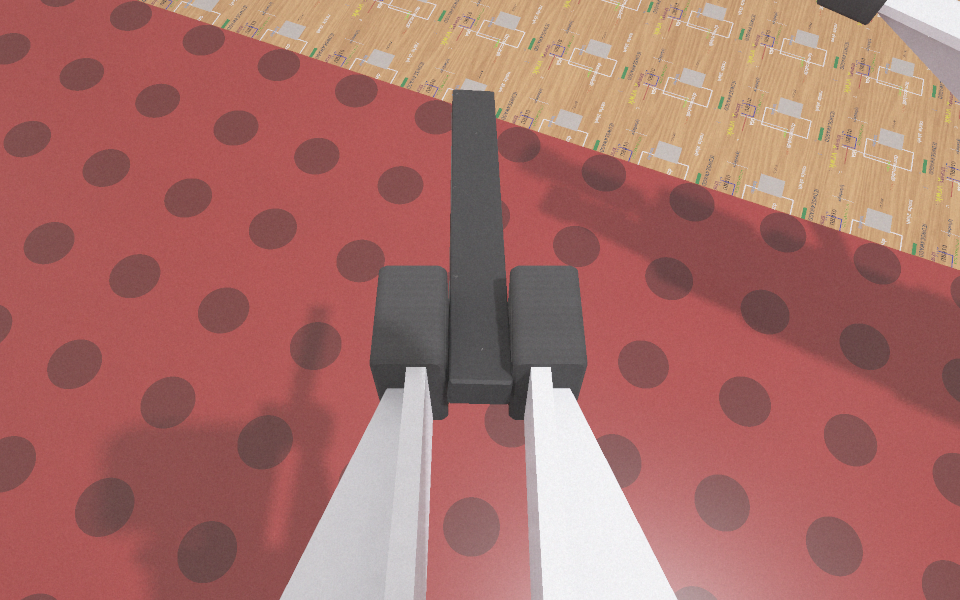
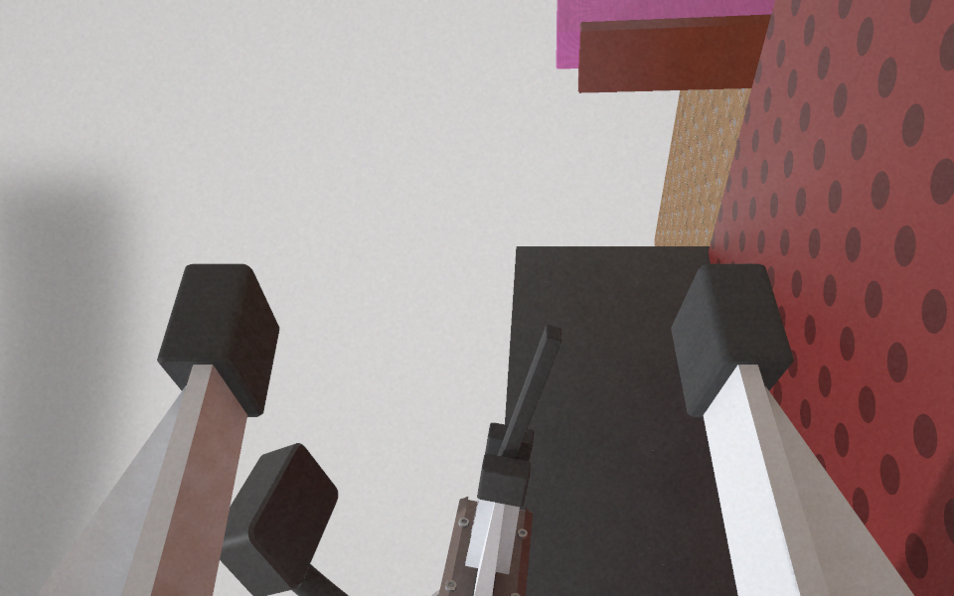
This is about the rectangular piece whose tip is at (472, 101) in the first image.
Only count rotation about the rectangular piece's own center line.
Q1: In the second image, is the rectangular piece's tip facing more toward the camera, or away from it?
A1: Toward
